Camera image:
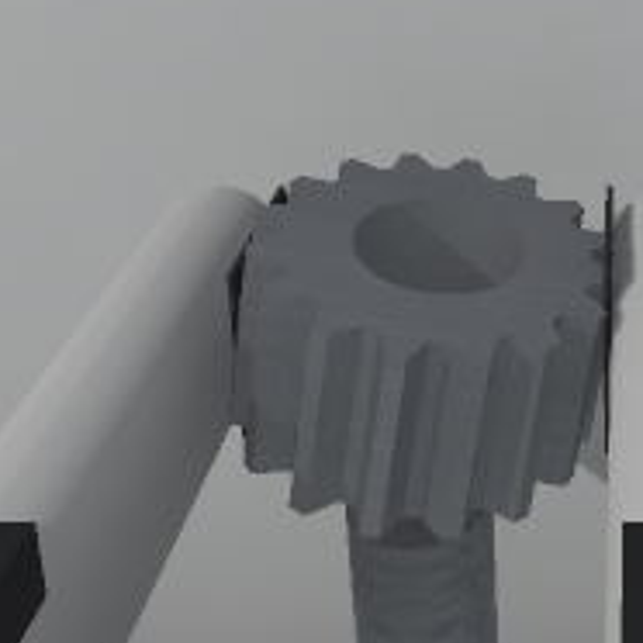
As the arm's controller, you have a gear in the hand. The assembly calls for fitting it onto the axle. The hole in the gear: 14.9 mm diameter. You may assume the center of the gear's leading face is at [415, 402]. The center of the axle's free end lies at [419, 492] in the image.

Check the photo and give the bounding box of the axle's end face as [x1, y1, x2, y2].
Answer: [345, 443, 492, 548]
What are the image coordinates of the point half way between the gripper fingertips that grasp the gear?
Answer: [449, 266]
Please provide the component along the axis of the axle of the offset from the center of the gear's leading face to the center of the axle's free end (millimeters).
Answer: 9.6
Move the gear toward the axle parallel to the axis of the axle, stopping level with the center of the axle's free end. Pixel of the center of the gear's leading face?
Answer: [420, 492]
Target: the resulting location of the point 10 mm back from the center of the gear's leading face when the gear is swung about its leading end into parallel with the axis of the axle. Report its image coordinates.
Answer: [409, 304]
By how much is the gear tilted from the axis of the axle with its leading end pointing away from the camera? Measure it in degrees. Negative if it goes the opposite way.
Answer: 2
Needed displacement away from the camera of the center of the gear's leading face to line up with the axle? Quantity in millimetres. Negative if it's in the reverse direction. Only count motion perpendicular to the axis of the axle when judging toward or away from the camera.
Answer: -0.1
